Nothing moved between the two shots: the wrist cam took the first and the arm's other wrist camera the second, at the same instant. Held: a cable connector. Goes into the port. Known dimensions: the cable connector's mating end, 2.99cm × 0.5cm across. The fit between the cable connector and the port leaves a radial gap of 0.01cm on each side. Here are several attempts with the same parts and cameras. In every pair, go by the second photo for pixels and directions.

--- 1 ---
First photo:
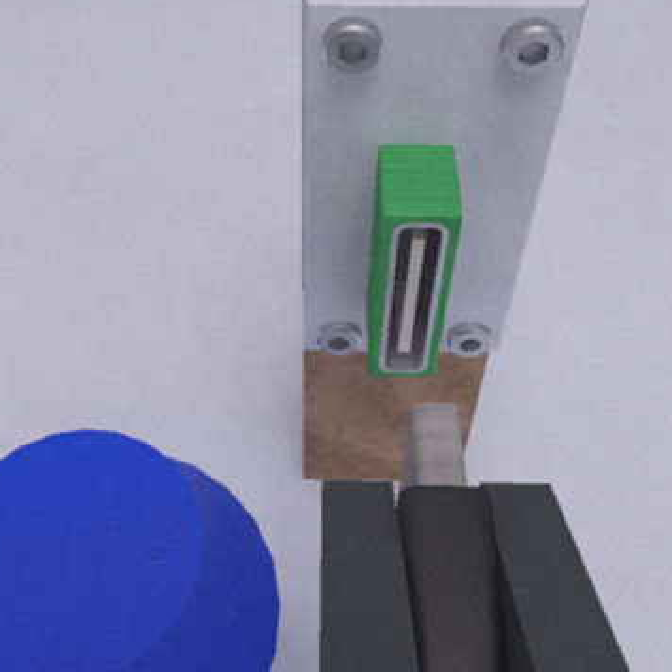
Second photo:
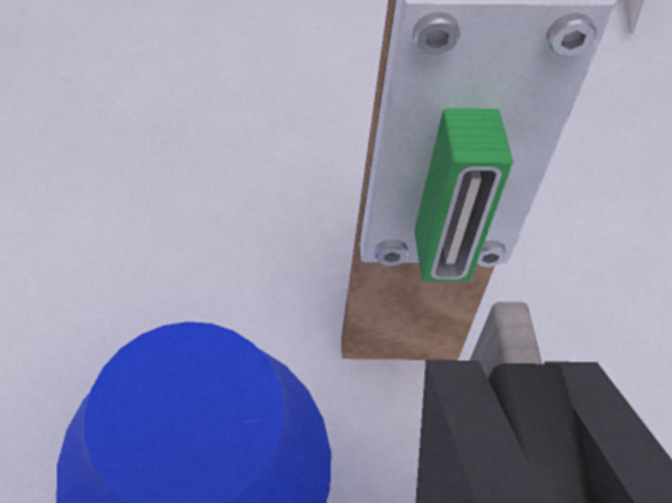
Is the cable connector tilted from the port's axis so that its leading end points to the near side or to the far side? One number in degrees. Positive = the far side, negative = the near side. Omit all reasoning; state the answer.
0
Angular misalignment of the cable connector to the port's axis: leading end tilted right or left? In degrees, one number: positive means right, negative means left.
0

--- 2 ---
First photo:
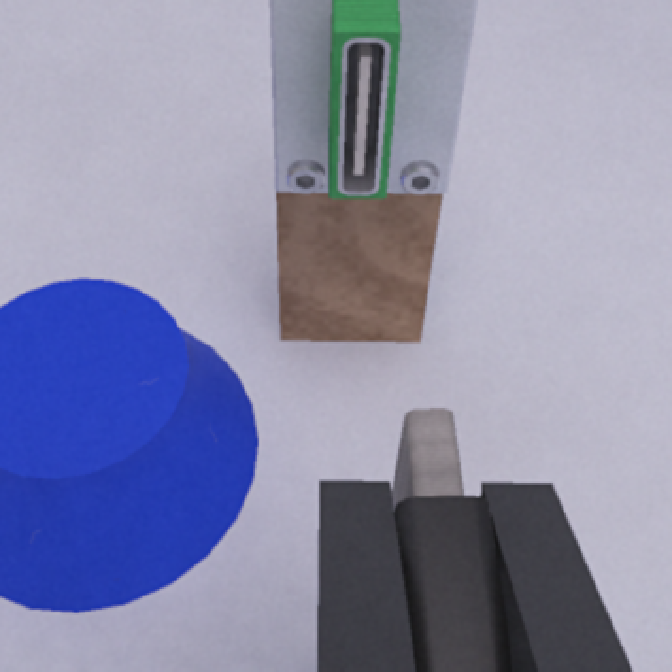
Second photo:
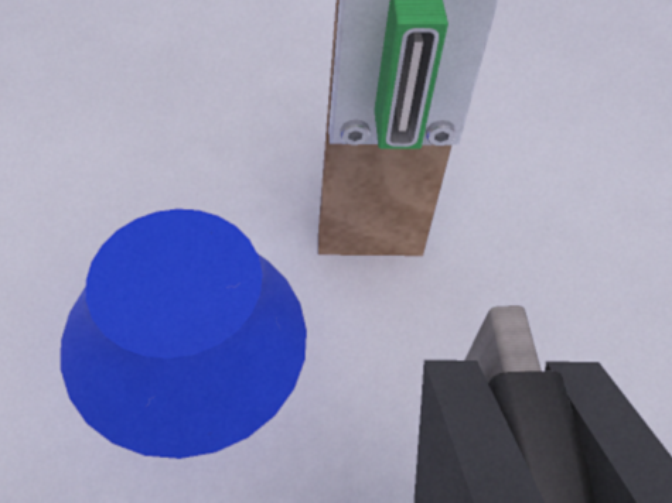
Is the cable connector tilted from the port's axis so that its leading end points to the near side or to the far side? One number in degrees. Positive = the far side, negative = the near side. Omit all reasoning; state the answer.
-4
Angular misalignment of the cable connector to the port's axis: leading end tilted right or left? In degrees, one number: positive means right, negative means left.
-2

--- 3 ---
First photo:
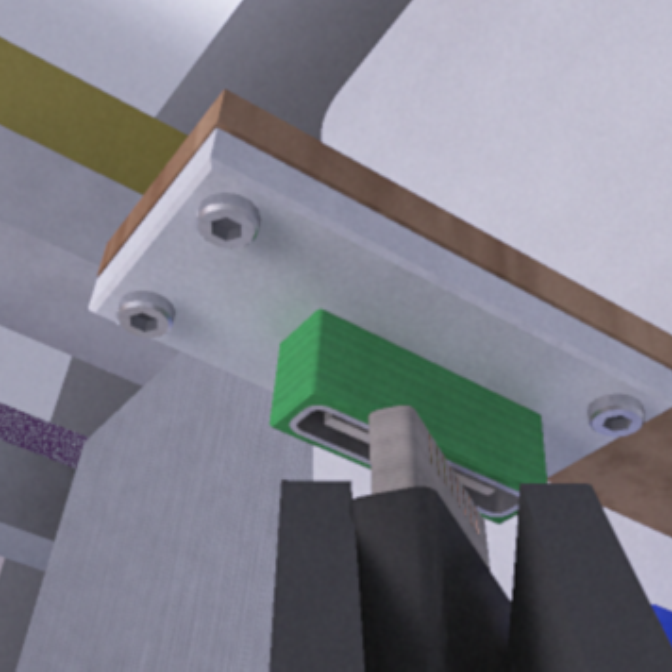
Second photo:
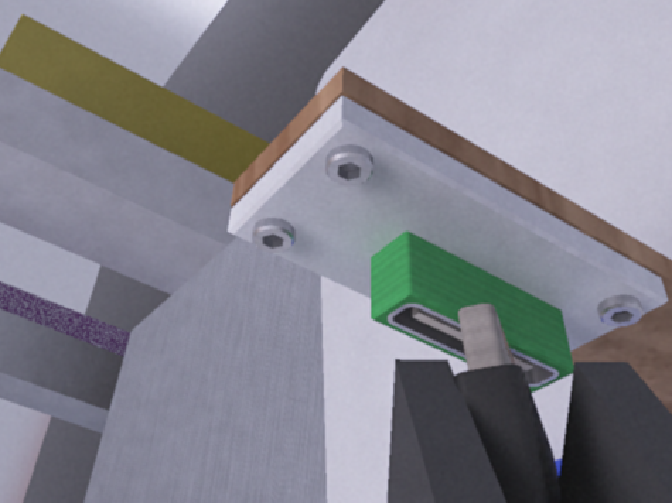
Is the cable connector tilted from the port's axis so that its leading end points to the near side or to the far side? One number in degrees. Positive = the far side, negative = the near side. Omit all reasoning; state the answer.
-4
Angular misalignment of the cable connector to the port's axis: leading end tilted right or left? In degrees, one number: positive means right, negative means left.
-3
